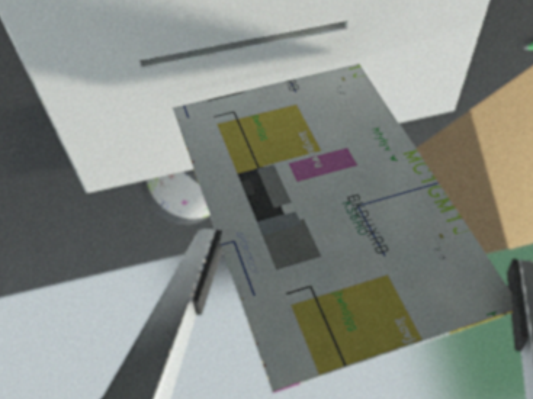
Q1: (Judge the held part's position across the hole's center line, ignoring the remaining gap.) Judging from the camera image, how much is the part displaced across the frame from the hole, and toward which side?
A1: 1.3 mm toward the right
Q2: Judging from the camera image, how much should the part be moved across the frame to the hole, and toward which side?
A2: 1.3 mm toward the left
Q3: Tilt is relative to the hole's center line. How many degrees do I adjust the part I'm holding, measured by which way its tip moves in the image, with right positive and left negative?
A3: 3.5°
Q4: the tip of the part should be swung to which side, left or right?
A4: right
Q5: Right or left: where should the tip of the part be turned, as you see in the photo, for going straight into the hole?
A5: right
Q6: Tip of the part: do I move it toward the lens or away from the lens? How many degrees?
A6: Toward the lens, 3.3°
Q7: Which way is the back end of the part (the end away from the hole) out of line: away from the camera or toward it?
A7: Toward it
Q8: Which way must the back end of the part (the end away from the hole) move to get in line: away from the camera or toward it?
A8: Away from the camera
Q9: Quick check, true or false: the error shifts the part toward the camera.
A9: False
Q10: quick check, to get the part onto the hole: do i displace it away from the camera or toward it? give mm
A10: toward the camera, 12.1 mm
